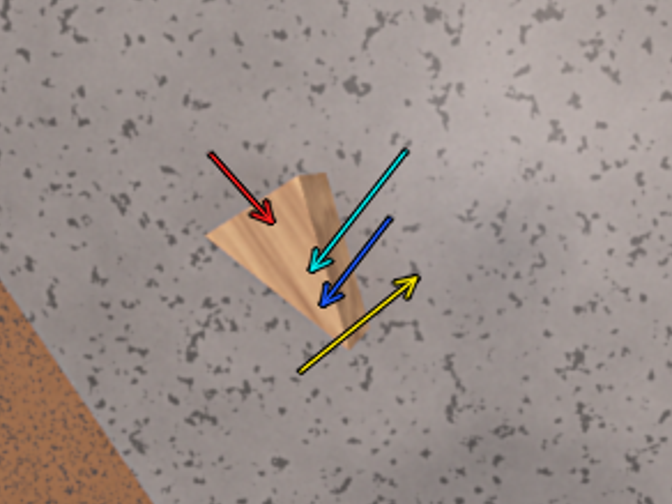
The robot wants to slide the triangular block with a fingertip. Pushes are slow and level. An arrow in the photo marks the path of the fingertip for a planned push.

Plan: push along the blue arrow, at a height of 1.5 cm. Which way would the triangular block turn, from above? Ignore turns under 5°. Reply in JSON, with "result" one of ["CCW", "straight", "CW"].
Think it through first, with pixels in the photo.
The push goes from [389, 218] to [322, 304].
In the photo, it goes mostly down.
The center of mass is at [300, 249]. Projected to the push's height, it's at [304, 247].
The push's line passes right of the center of mass.
Pushing down, right of the center of mass, turns it clockwise.
Answer: {"result": "CW"}
